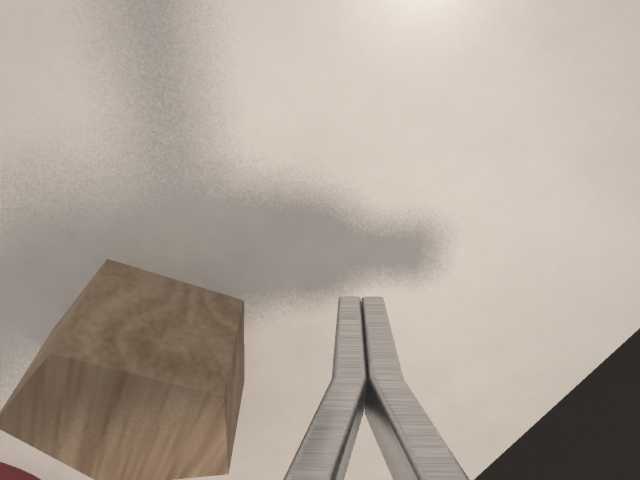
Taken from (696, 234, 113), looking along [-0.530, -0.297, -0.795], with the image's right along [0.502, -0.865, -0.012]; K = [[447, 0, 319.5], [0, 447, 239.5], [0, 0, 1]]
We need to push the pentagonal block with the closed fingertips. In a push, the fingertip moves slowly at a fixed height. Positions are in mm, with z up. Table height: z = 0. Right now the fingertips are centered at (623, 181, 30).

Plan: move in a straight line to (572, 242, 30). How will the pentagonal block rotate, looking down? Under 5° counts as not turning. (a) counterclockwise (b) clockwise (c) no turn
a

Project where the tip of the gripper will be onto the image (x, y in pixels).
(84, 346)

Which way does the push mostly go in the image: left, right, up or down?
left
